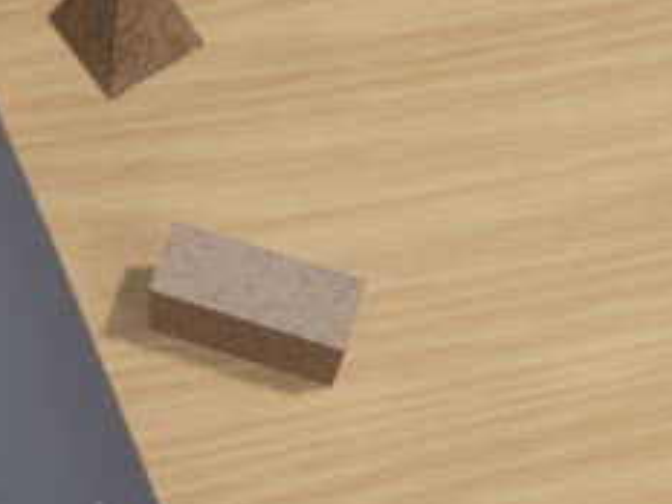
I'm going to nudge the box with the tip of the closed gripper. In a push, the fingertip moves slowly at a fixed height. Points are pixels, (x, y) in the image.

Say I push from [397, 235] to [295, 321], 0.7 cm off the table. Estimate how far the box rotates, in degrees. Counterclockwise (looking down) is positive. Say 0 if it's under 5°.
-25
